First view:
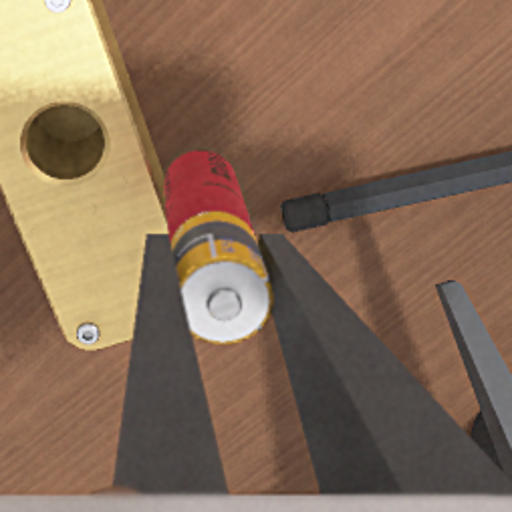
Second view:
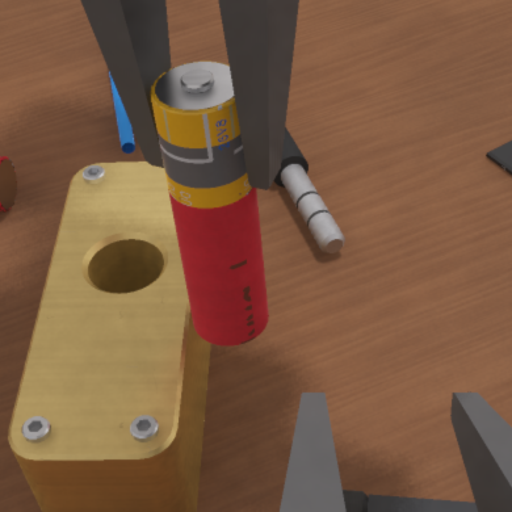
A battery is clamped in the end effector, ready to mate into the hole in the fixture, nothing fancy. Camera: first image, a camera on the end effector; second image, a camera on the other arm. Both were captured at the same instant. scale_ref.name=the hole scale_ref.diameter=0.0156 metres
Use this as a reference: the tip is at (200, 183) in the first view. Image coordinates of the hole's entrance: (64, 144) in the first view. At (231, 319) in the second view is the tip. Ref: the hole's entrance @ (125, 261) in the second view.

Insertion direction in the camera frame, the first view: [0.02, -0.39, 0.92]
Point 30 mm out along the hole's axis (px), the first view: (56, 205)
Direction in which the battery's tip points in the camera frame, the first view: [0.05, -0.36, 0.93]
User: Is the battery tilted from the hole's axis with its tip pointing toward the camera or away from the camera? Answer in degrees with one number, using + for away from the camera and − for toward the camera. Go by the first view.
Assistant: 2
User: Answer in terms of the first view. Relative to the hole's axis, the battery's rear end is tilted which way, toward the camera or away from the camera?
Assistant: Toward
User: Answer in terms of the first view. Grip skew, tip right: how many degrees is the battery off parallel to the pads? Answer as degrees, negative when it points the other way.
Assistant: 2
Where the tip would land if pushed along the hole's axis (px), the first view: (199, 183)
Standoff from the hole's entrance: 0 mm
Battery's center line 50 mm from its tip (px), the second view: (197, 85)
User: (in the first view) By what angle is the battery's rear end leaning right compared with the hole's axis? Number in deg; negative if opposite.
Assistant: -1
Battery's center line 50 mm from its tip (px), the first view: (223, 302)
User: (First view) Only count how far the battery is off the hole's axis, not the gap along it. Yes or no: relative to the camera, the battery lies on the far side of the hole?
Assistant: Yes
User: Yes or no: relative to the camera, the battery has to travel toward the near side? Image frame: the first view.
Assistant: Yes
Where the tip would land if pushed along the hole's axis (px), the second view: (231, 321)
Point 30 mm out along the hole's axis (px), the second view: (95, 140)
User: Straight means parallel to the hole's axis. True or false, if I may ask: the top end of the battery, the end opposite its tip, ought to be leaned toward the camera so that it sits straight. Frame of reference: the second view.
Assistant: True
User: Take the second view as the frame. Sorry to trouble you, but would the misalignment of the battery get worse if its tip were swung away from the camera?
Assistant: No
